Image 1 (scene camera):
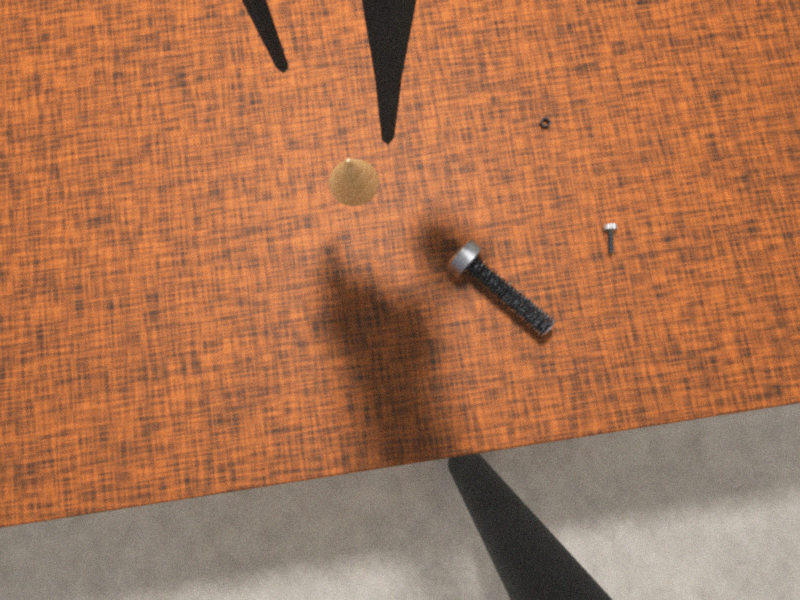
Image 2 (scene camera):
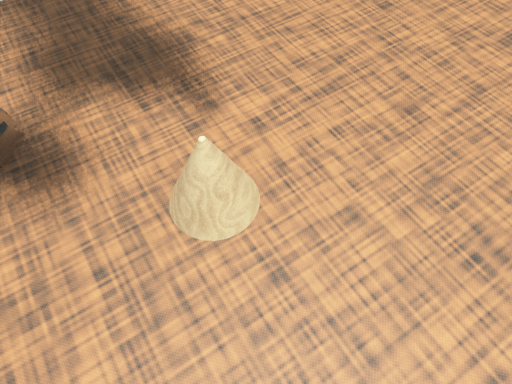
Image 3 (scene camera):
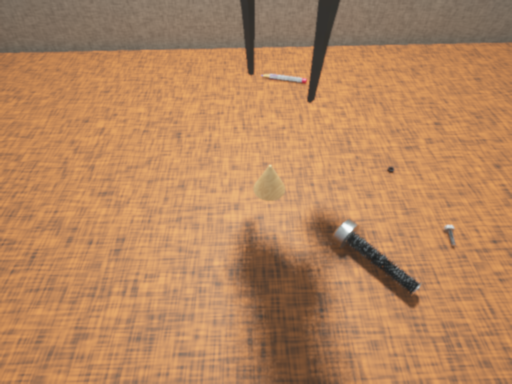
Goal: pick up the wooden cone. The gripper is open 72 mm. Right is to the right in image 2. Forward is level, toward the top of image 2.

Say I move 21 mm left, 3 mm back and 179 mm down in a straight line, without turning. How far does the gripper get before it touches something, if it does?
About 162 mm
